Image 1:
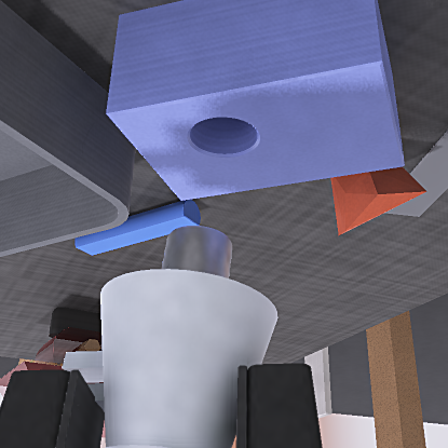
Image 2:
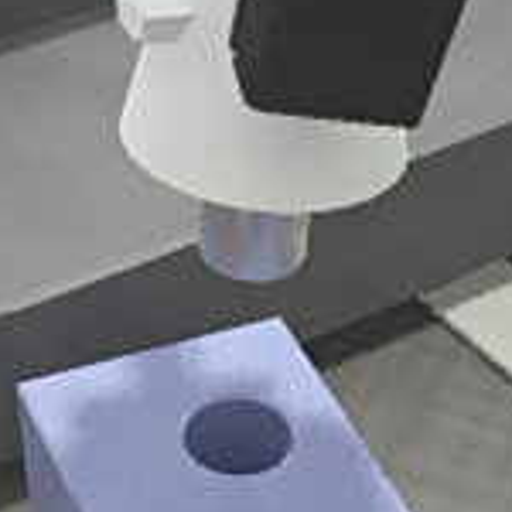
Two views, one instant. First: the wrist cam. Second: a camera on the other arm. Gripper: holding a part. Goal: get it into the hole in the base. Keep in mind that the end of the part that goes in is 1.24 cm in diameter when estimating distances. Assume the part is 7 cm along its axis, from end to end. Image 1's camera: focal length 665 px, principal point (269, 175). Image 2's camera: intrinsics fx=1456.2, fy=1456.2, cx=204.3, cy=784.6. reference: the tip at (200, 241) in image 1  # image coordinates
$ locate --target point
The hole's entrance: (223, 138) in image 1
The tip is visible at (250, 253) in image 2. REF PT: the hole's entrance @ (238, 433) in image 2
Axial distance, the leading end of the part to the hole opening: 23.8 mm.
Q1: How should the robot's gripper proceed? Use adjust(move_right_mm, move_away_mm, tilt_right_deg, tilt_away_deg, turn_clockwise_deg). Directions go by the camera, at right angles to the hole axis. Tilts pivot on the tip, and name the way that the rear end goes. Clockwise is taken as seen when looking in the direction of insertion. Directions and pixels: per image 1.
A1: adjust(4.0, 0.7, 6, 4, 0)
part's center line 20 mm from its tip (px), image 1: (184, 343)
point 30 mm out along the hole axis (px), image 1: (220, 274)
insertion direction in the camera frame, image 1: [-0.02, -0.86, 0.50]
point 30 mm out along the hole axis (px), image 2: (248, 227)
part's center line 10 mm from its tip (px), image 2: (260, 169)
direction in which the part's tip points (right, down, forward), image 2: [-0.08, 0.64, 0.77]
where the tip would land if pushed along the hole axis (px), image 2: (242, 412)
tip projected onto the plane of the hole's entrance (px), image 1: (204, 135)
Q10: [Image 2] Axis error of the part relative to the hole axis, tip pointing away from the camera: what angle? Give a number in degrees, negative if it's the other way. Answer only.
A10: -6
